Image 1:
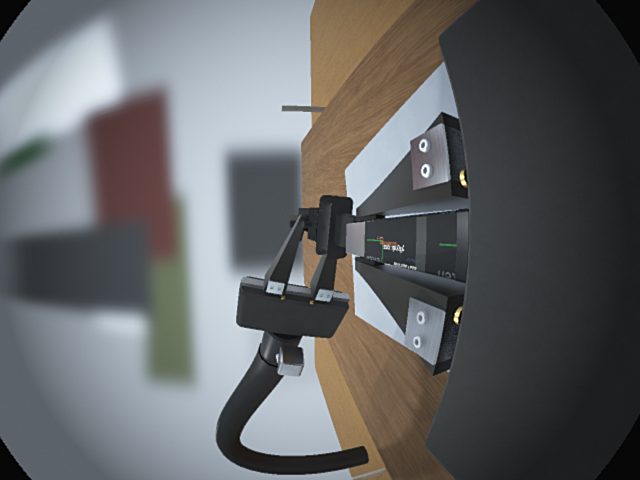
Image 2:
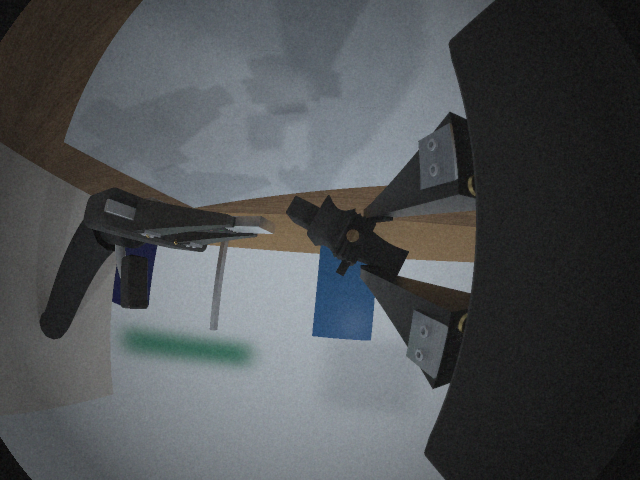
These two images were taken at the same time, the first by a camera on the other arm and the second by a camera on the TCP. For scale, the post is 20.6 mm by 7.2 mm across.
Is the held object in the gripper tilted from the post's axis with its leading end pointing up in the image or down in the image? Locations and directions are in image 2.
Up
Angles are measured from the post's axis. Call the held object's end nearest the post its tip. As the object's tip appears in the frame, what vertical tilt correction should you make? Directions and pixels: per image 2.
Tip tilted down
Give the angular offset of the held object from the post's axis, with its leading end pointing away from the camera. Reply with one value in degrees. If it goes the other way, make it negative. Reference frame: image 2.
-5
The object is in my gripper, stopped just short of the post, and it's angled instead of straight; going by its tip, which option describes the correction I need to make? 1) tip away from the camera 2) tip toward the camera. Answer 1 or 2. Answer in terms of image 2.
1
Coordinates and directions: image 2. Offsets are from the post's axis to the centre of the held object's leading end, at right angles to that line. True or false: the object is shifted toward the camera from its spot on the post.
False
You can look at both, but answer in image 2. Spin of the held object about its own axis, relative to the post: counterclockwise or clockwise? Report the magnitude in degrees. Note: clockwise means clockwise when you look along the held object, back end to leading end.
2 deg clockwise
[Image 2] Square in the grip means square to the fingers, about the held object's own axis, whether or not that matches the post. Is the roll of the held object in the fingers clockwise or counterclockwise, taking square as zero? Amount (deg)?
11 deg clockwise
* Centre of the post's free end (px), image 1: (350, 238)
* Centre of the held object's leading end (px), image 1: (357, 233)
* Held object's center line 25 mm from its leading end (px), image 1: (336, 227)
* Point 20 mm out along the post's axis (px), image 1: (341, 237)
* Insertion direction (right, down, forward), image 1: [0.22, 0.03, -0.98]
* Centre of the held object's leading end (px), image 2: (294, 209)
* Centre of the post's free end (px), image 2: (267, 225)
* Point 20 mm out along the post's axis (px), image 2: (296, 226)
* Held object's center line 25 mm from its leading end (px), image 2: (328, 227)
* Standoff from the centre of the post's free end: 15.6 mm
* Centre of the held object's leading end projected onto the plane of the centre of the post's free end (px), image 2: (273, 209)
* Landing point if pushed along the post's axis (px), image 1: (366, 233)
